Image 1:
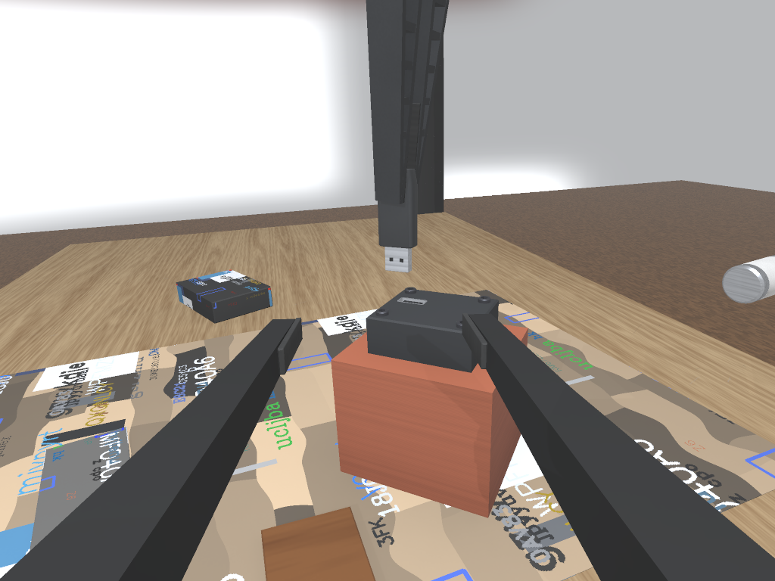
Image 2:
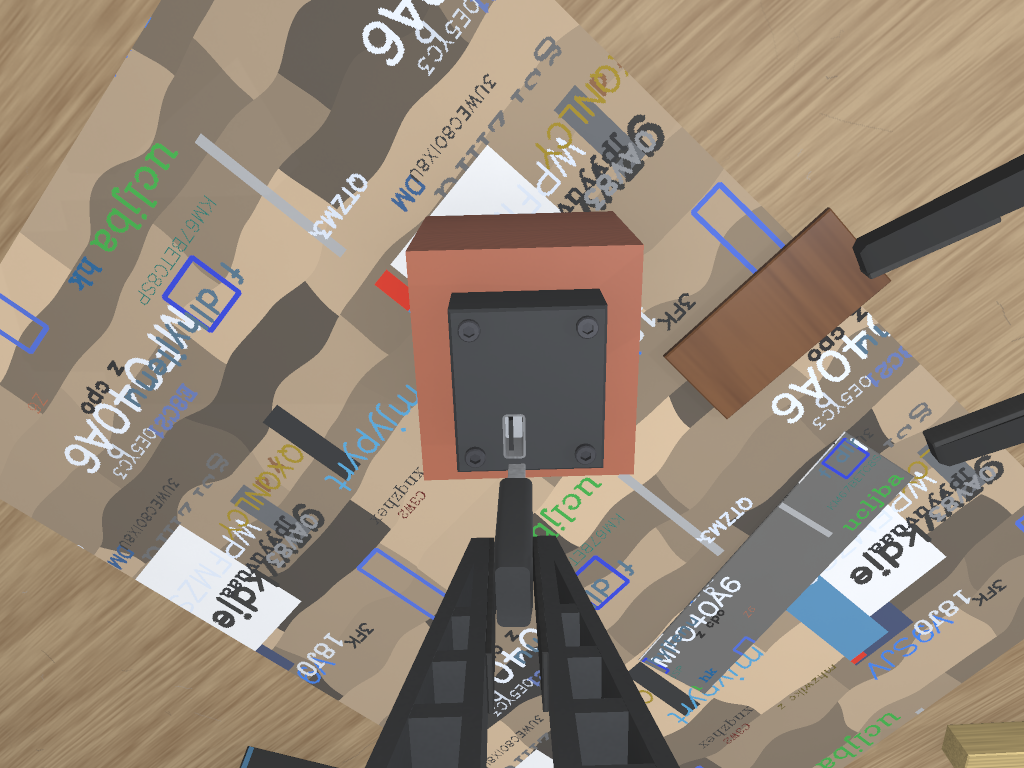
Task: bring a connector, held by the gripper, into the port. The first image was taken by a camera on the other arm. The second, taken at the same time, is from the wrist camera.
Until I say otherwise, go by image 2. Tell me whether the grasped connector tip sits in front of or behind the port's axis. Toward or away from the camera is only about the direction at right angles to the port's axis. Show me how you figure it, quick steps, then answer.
Image 2: tip at x=517, y=483, port at x=514, y=436
Image 1: tip at x=398, y=270, port at x=412, y=300
Let g be the gap along the axis, d the offset away from image 2's camera, and s the offset to the right in image 2
s ≈ 0.3 mm
In image 2 it looks 12.5 mm out along the axis: 0.44 g + 0.9 d = 12.5
In image 1 it looks 14.7 mm out along the axis: 0.94 g + 0.14 d - 0.32 s = 14.7
Solving: g = 14.7 mm, d = 6.7 mm
Answer: behind
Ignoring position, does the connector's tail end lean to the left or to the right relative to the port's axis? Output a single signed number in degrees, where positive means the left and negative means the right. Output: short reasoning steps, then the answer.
Tip at x=517, y=483
30 mm back along its center line: x=514, y=549
If it were straight, that would be at x=520, y=548
The difference has a component of 5.3 px to the left
At about 4.35 px/mm, that's 5.3 / 4.35 = 1.2 mm
Its tail end leans asin(1.2 / 30) = 2° that way, so its tip points to the right
Answer: 2
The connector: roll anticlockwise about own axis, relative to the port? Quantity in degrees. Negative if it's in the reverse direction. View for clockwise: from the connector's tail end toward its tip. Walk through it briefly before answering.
Across its tip, its midline runs from x=509, y=483 to x=525, y=482
Matched to the port, that would run from x=509, y=483 to x=525, y=482
So it's rolled about 0°
Answer: 0
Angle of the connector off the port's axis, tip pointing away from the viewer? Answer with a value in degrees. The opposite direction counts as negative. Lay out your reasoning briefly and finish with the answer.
Tip at x=517, y=483
30 mm back along its center line: x=514, y=549
If it were straight, that would be at x=520, y=548
The difference has a component of 0.1 px away from the viewer
At about 3.65 px/mm, that's 0.1 / 3.65 = 0.0 mm
Its tail end leans asin(0.0 / 30) = 0° that way
Answer: 0
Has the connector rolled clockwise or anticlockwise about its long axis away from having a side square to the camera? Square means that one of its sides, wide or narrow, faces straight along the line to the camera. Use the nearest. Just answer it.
anticlockwise
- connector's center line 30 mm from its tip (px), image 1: x=397, y=207
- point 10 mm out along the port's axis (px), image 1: x=411, y=281
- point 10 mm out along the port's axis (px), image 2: x=514, y=453
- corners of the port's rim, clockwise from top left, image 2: x=504, y=416, x=522, y=416, x=523, y=456, x=505, y=456
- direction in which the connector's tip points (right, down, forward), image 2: [0.03, -0.38, 0.92]
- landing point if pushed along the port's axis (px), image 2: x=516, y=457
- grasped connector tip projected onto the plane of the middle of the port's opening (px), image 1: x=399, y=299
